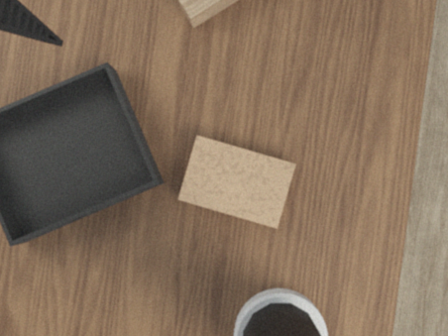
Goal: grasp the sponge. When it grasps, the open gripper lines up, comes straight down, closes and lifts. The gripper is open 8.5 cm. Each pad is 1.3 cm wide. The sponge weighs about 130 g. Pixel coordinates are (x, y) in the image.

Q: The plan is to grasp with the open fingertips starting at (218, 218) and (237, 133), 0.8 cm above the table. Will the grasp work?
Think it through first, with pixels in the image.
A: Way in: clear.
The fingers overlap it by 1.9 cm from their tips.
Width at the pads: 6.3 cm
Once gripped, the pads press on it head-on.
Weight: about 130 g
Center of mass: (237, 182), 1.1 cm horizontally from the middle of where it's gripped
The pads can hold that.
Answer: Yes.
